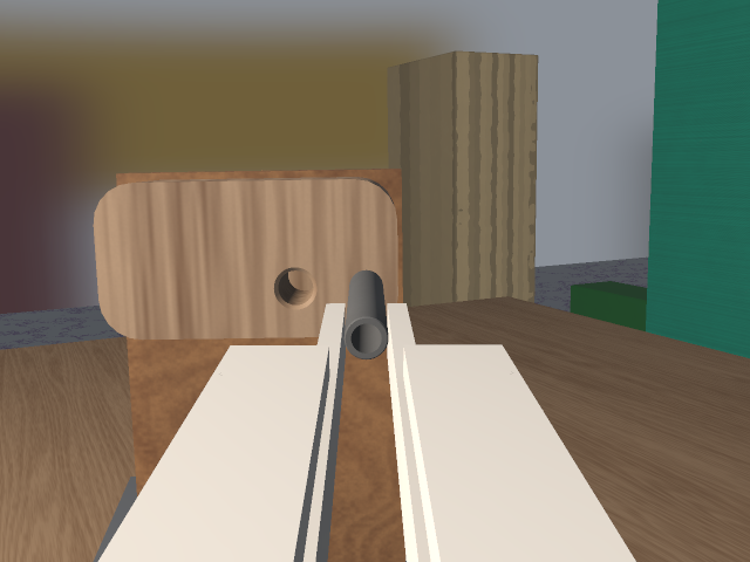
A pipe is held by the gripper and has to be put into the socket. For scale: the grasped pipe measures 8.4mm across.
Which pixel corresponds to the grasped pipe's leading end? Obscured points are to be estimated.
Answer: [366, 286]

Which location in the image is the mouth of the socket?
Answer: [295, 288]

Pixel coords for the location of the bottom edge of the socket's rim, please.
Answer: [295, 305]

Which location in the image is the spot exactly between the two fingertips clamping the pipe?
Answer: [366, 329]

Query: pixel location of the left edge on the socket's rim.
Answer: [277, 288]

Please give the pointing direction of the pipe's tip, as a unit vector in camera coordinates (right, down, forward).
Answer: [-0.01, -0.19, 0.98]

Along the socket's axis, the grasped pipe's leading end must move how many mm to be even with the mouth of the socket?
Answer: Hard to tell when looking along the axis: roughly 5 to 26 mm. A side view would help.

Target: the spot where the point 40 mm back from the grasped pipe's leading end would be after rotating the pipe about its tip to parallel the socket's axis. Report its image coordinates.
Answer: [363, 319]

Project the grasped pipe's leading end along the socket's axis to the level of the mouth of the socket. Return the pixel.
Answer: [366, 281]

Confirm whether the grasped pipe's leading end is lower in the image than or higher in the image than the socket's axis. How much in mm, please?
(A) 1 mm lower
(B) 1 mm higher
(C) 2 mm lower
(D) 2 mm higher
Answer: D

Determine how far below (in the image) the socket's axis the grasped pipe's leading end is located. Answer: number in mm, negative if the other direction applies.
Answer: -2

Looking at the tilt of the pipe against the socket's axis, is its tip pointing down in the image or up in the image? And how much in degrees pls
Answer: Up, 2°

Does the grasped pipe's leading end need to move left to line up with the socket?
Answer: Yes

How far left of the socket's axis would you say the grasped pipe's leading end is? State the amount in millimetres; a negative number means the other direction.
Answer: -18
